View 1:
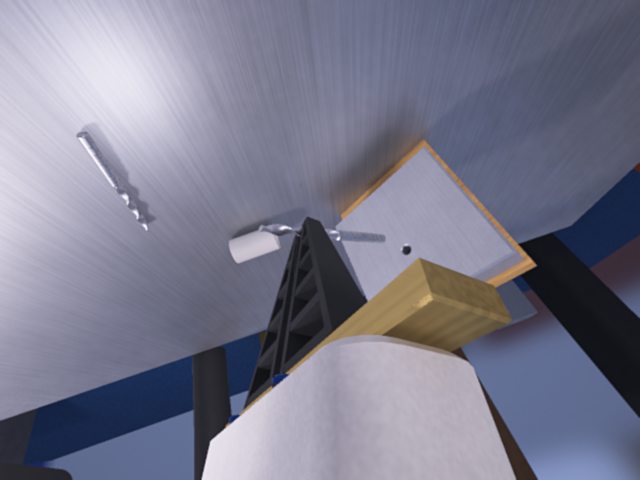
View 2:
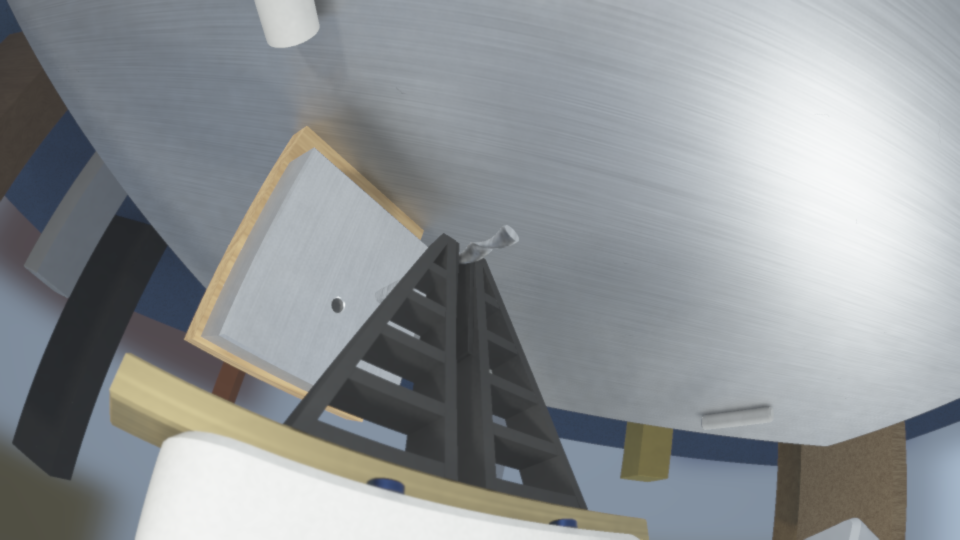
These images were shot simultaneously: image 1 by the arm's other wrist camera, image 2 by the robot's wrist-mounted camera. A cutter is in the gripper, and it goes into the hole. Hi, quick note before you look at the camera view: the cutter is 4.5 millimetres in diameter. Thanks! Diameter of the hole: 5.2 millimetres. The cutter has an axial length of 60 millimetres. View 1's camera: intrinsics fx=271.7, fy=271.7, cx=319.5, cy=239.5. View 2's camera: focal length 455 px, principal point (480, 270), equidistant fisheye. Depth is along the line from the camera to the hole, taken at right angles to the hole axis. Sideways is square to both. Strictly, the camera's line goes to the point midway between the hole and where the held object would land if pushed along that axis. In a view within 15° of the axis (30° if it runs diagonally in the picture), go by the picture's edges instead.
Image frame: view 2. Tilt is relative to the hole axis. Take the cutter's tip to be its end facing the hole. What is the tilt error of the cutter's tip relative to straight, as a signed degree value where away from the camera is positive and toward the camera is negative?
+13°
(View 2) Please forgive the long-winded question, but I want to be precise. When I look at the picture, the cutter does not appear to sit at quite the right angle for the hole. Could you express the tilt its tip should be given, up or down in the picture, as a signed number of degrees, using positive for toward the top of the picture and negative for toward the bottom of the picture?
+8°
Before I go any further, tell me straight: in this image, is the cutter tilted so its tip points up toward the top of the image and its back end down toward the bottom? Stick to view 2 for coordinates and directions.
No
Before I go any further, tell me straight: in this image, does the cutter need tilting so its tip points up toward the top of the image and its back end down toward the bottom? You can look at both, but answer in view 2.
Yes
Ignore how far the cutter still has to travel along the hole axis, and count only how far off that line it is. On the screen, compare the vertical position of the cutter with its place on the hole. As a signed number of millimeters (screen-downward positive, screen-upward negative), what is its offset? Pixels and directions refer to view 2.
-0.6 mm
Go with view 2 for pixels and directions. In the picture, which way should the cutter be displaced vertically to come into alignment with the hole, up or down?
Down
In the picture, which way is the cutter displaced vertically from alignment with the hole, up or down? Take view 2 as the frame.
Up
